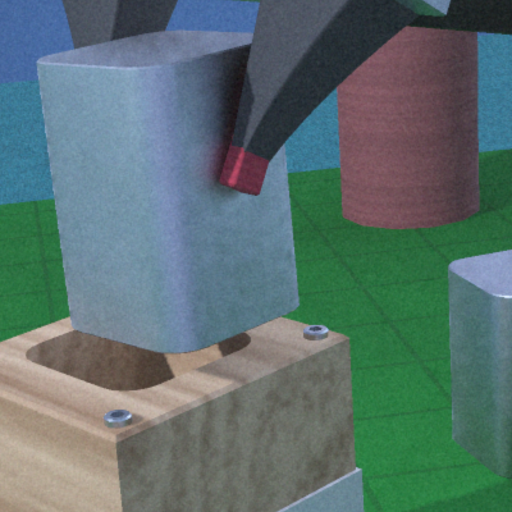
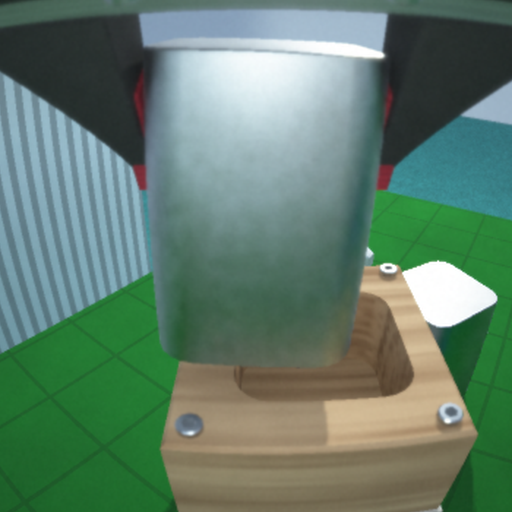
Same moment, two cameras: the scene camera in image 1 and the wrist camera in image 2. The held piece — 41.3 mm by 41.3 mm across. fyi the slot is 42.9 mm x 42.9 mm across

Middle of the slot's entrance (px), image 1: [138, 346]
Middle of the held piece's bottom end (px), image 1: [185, 315]
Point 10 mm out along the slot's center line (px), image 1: [134, 306]
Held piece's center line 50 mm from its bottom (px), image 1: [160, 97]
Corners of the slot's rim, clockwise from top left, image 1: [10, 354], [146, 302], [266, 338], [128, 397]
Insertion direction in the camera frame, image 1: [0.07, 0.95, 0.30]
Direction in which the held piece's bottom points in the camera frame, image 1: [0.10, 0.96, 0.27]
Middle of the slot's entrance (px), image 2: [320, 339]
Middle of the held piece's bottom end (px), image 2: [255, 308]
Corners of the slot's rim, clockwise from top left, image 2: [240, 292], [383, 290], [422, 393], [231, 401]
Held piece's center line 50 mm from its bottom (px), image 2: [264, 98]
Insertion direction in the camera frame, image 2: [0.00, 0.94, 0.34]
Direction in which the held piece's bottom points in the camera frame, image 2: [-0.04, 0.94, 0.34]
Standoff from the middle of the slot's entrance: 11 mm
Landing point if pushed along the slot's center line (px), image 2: [255, 342]
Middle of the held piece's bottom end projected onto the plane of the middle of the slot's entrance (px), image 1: [189, 360]
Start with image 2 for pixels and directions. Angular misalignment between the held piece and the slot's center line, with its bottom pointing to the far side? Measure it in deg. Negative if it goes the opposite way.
0
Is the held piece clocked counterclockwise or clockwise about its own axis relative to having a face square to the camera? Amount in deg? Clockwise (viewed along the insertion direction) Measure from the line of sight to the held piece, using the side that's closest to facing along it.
Counterclockwise, 1°
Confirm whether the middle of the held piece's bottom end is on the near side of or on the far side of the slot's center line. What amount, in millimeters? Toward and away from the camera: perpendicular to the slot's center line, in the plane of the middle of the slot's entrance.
Near side, 2 mm
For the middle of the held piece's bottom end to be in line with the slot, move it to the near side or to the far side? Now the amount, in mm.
Far side, 2 mm
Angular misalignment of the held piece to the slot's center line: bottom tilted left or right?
Left
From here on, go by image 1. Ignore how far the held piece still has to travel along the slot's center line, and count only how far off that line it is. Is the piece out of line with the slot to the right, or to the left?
right
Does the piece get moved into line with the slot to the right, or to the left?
left
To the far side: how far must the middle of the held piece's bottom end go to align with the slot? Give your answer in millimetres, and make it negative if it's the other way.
12
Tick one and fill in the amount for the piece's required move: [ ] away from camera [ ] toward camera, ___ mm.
Away from camera, 12 mm
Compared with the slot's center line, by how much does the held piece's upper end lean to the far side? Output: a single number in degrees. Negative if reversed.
2
